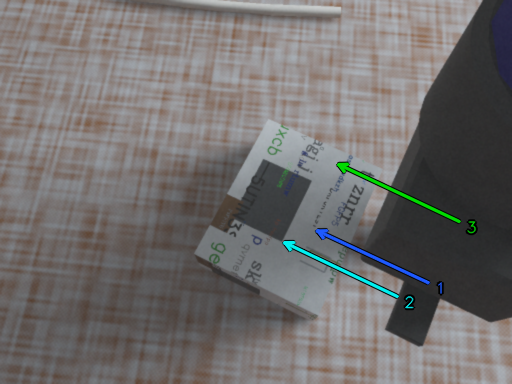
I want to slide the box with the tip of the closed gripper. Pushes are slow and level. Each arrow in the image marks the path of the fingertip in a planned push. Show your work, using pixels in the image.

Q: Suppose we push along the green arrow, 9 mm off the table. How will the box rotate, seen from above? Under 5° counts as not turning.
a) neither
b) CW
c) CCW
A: Center of mass: [289, 217]
Path: [459, 221] to [338, 164]
Looking along the push, its line passes 38 mm right of the center of mass.
Pushing on the right turns it counterclockwise.
Answer: c
